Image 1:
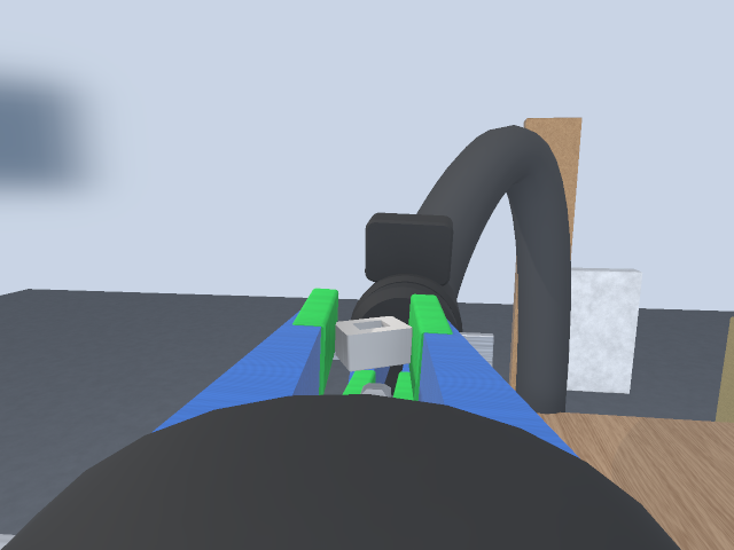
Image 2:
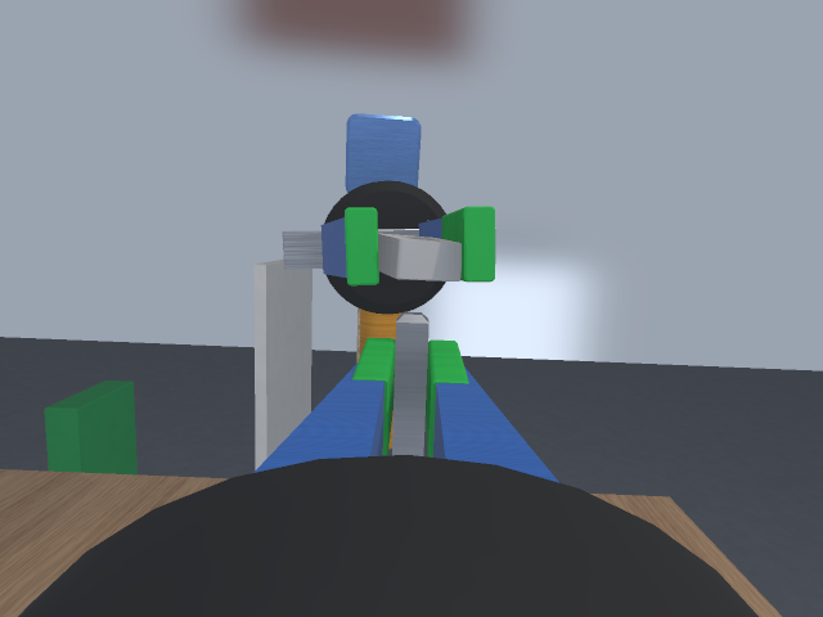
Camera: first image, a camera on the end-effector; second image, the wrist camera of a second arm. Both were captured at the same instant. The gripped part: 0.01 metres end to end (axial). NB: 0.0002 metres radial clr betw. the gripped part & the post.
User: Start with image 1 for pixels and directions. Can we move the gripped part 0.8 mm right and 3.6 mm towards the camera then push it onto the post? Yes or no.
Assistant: No. That move goes the wrong way. Swing the gripped part's top 3 degrees right and 3 degrees towards the camera, pivoting on its leading end. Roll it 24 degrees clockwise, as seen from its top. Move the gripped part 0.8 mm right and 3.6 mm away from the camera. Then guide it straight on.
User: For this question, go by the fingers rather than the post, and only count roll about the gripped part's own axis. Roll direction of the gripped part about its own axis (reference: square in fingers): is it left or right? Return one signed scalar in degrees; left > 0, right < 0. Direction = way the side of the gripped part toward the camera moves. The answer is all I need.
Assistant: -17
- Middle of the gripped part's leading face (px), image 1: [372, 358]
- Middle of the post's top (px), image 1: [375, 386]
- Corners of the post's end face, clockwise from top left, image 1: [368, 382], [383, 383], [382, 389], [366, 388]
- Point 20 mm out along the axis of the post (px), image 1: [375, 323]
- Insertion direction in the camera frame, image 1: [0.00, 0.98, 0.20]
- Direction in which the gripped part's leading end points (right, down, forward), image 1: [0.05, 0.99, 0.14]
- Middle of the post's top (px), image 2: [413, 313]
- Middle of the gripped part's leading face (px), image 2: [415, 275]
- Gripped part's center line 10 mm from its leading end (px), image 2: [419, 239]
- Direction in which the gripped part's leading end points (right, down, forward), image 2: [-0.10, 0.97, 0.20]
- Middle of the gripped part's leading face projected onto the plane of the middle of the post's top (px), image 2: [414, 311]
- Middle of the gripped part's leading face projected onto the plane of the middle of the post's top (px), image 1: [372, 390]
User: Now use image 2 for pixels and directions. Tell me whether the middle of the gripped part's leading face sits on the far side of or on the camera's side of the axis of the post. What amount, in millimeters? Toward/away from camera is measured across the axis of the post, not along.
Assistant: 3.6 mm to the far side
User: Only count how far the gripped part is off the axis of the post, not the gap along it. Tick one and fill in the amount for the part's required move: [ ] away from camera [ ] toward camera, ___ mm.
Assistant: Toward camera, 3.6 mm
